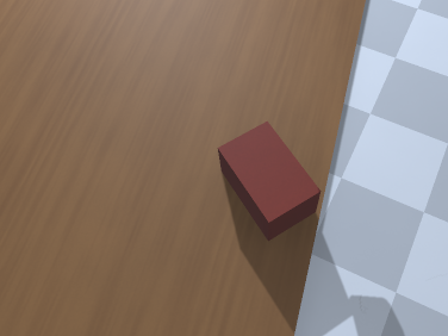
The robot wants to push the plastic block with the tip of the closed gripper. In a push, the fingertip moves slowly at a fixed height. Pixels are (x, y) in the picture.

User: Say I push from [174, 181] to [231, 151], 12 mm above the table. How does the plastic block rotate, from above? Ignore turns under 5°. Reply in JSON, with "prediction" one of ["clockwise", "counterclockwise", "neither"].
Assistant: {"prediction": "clockwise"}

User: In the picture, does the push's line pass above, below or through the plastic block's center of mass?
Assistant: Above it

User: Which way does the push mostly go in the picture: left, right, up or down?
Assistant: right
